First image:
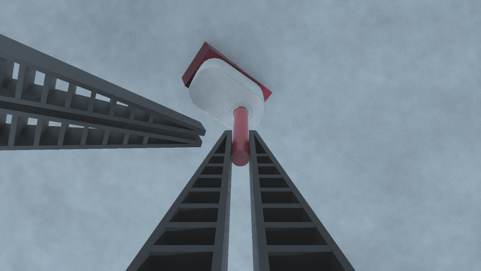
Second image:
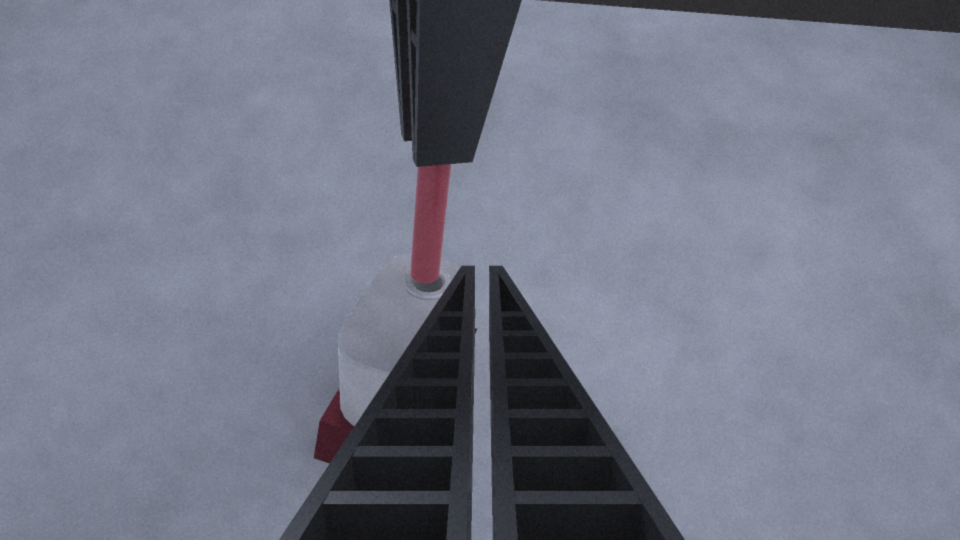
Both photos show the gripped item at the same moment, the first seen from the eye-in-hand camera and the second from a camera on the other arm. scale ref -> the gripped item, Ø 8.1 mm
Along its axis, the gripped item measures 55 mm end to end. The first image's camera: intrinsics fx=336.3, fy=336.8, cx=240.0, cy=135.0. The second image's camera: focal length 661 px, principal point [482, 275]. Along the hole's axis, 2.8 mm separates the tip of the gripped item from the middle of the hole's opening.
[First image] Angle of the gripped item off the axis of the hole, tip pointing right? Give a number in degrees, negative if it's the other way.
0

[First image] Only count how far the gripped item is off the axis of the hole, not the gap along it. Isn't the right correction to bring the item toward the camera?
No

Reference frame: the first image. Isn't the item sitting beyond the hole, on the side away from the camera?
No
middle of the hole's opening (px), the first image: [241, 113]
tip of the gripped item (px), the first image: [241, 114]
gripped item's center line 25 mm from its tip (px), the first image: [240, 130]
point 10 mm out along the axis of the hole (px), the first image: [241, 120]
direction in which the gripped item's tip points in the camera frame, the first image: [0.01, -0.41, 0.91]
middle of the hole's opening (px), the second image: [427, 280]
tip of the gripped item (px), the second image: [424, 273]
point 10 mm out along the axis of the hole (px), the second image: [429, 252]
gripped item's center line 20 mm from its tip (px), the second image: [430, 215]
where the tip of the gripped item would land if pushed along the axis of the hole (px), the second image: [424, 280]
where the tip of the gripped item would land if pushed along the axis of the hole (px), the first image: [241, 112]
